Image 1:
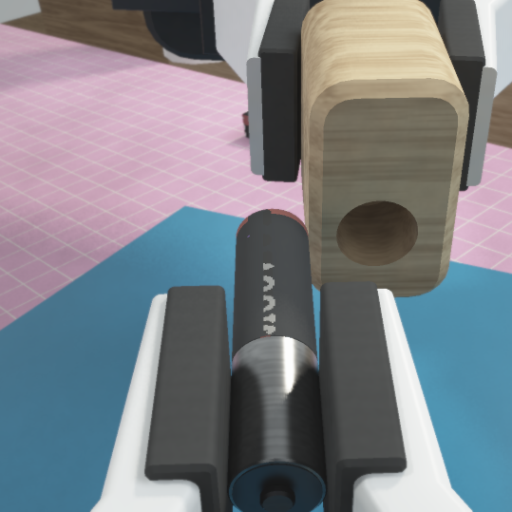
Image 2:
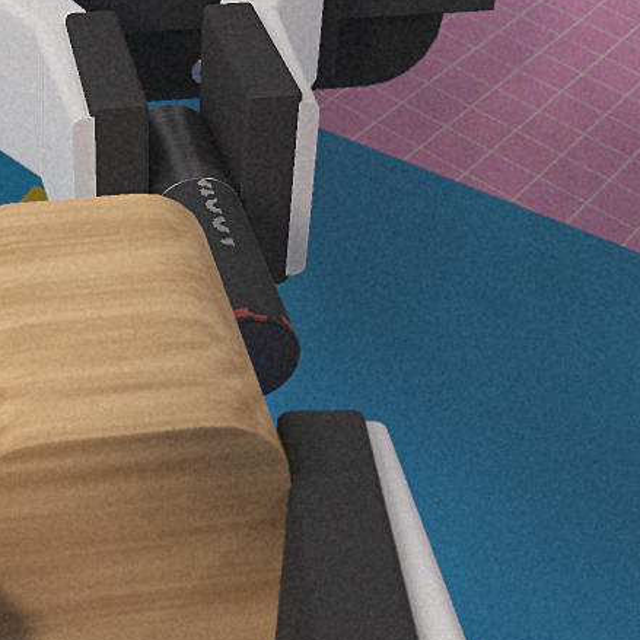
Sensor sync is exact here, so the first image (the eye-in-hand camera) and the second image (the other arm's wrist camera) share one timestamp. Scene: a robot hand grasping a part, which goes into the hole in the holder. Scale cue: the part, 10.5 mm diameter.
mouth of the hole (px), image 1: (377, 234)
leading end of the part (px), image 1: (272, 236)
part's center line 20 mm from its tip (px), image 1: (274, 332)
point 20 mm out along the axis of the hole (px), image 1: (394, 326)
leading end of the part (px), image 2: (247, 361)
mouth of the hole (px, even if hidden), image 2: (88, 415)
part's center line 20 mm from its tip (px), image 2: (207, 248)
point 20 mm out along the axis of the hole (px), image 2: (65, 293)
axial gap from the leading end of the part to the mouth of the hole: 0.28 cm
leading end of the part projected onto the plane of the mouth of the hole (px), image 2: (254, 380)
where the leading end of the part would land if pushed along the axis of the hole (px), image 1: (271, 224)
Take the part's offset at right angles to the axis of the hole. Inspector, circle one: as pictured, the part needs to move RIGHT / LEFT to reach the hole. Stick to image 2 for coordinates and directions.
Left
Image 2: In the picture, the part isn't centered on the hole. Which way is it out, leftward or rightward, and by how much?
Rightward, 15.9 mm
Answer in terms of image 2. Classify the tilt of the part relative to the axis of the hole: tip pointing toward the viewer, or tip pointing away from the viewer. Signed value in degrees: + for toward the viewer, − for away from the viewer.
0
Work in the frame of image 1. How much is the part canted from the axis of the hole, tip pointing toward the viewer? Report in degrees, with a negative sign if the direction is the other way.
0
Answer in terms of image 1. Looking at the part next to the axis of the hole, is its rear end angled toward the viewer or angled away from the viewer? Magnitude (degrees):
0 degrees
